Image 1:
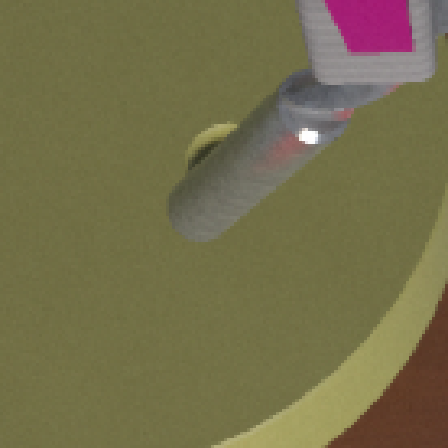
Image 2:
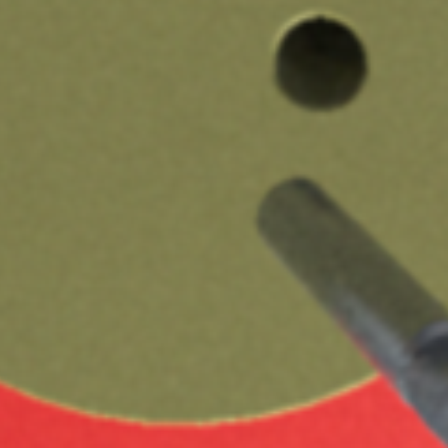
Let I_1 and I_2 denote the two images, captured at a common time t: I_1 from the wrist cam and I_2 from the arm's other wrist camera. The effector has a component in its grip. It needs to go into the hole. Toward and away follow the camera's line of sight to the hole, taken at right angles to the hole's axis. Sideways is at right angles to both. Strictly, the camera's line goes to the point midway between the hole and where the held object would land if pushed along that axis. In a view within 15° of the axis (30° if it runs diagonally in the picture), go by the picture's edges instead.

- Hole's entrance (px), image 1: (225, 161)
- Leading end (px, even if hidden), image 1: (196, 210)
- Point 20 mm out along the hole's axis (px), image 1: (200, 93)
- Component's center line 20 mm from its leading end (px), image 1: (256, 157)
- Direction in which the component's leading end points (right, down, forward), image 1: [-0.42, 0.39, 0.82]
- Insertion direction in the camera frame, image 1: [0.04, 0.48, 0.88]
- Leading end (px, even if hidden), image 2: (291, 213)
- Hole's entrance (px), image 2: (319, 62)
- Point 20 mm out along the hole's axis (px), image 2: (291, 112)
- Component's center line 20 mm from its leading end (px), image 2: (365, 290)
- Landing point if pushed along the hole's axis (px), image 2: (310, 174)
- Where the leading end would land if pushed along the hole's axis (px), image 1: (214, 251)
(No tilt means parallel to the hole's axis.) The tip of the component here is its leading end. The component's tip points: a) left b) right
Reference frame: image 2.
a
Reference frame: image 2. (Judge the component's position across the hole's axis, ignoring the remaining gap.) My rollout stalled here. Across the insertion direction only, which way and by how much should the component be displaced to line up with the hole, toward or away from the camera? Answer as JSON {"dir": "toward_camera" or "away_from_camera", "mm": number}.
{"dir": "toward_camera", "mm": 10.6}
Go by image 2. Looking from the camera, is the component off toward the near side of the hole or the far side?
Far side
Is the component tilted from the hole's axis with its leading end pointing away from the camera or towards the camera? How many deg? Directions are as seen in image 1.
15° away
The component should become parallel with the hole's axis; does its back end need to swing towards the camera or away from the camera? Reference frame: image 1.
Away
